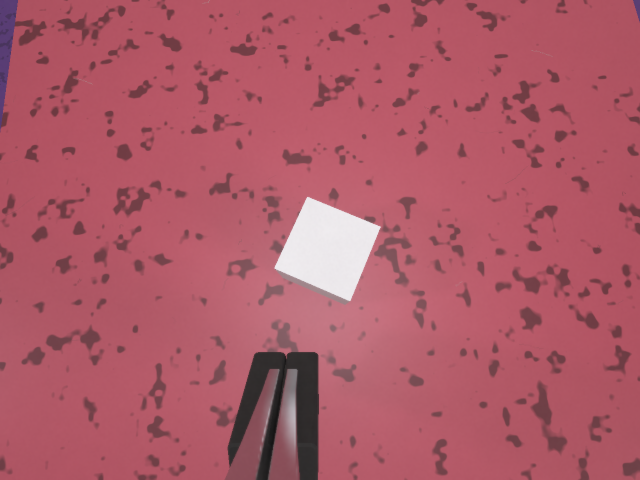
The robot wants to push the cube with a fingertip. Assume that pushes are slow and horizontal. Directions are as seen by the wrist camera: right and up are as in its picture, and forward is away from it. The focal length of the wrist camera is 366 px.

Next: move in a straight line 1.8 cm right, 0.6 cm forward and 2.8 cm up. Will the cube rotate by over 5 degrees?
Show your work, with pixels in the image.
The push goes from [287, 380] to [349, 281].
In the image, it goes mostly up.
The center of mass is at [327, 254].
The push's line passes right of the center of mass.
Pushing up, right of the center of mass, turns it counterclockwise.
Answer: Yes.
